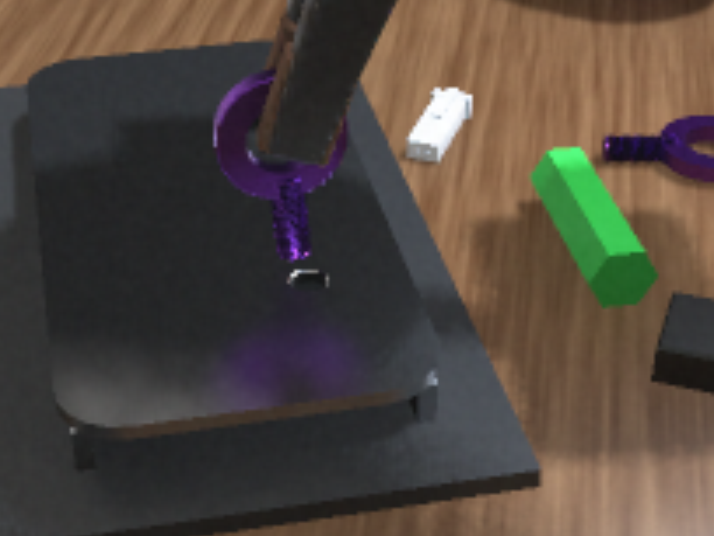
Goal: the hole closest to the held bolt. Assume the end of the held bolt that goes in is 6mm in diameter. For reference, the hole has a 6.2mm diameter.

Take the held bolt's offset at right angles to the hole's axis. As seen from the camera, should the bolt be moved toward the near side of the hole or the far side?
near
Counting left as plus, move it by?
-2 mm
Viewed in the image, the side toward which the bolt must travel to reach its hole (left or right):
Right
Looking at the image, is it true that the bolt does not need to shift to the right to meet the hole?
No
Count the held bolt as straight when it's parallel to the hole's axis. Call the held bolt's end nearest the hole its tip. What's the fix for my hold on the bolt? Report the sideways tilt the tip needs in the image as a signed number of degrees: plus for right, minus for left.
-4°
